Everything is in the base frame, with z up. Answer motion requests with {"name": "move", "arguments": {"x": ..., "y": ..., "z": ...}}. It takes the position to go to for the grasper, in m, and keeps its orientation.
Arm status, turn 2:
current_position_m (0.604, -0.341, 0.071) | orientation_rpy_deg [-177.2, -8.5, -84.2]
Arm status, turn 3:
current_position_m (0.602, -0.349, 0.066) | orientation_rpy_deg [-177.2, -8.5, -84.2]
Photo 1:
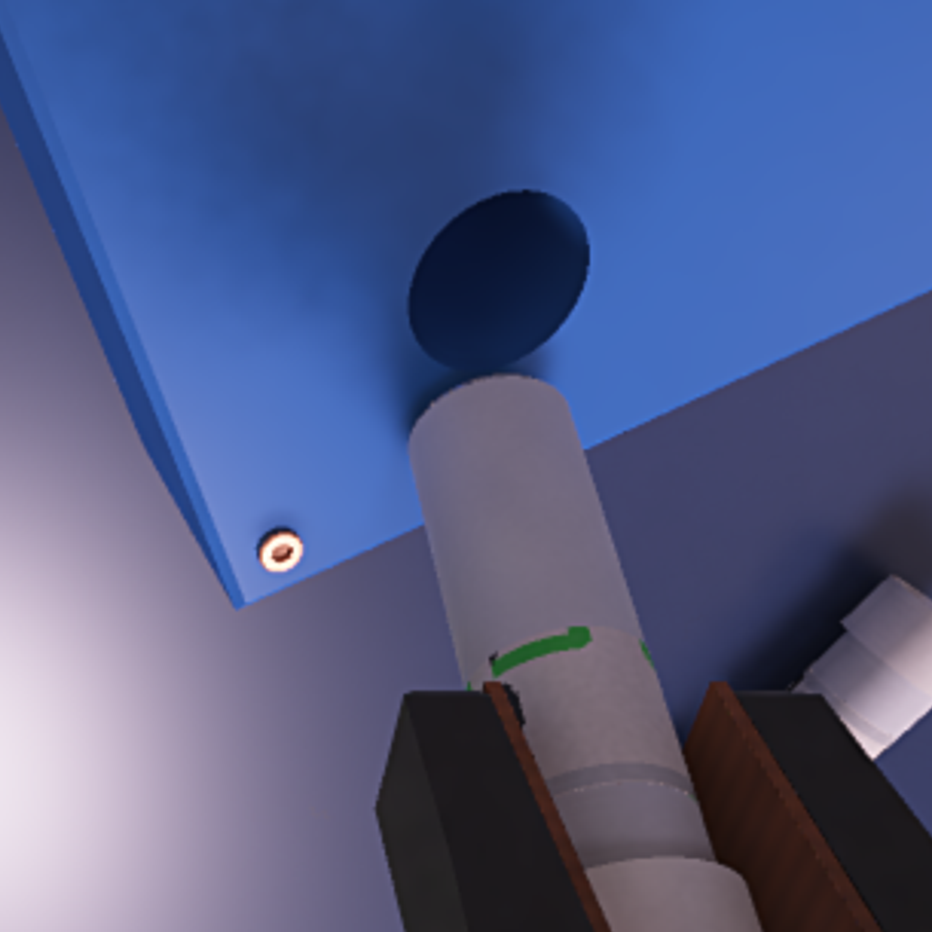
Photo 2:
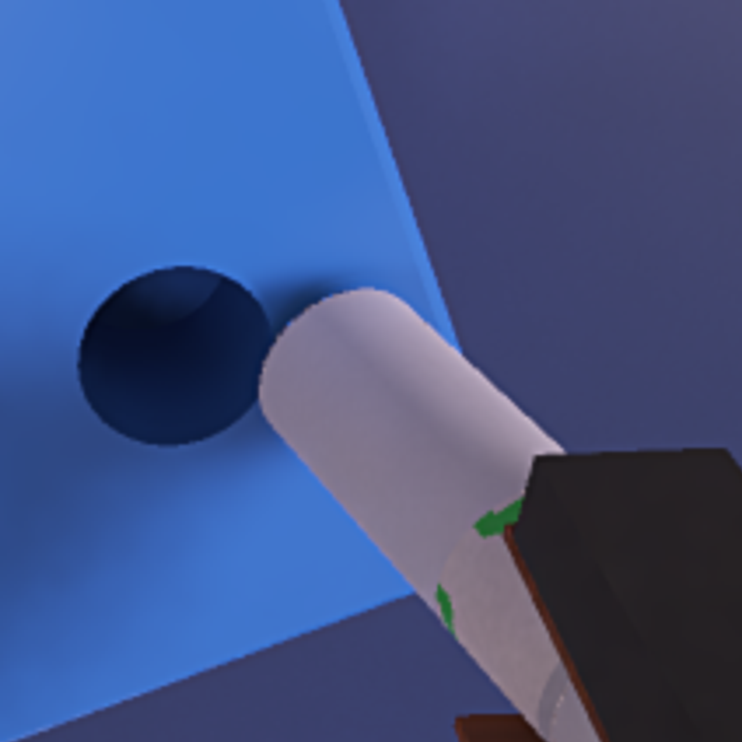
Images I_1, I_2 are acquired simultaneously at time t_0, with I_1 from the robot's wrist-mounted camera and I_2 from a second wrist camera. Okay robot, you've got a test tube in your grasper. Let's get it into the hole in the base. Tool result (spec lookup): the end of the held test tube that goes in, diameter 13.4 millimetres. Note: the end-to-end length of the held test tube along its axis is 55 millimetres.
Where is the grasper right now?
(0.602, -0.349, 0.066)
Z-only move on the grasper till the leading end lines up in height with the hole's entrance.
{"name": "move", "arguments": {"x": 0.602, "y": -0.349, "z": 0.064}}
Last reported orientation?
[-177.2, -8.5, -84.2]
